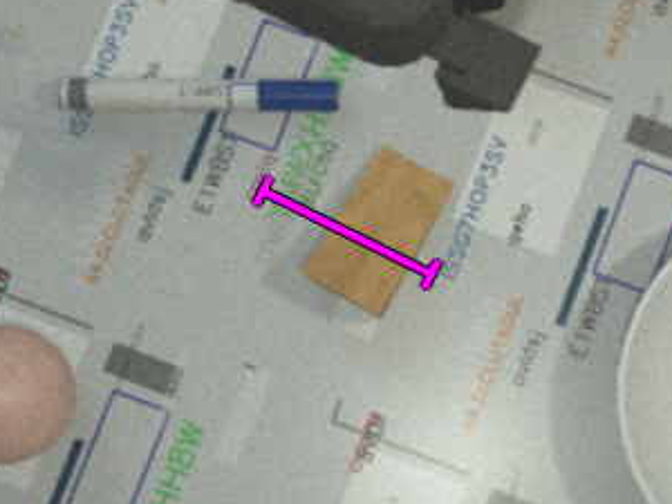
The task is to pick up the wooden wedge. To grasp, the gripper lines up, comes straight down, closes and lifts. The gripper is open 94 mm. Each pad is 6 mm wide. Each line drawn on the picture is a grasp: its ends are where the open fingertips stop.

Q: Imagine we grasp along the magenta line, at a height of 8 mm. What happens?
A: It's held firmly, and lifts cleanly.
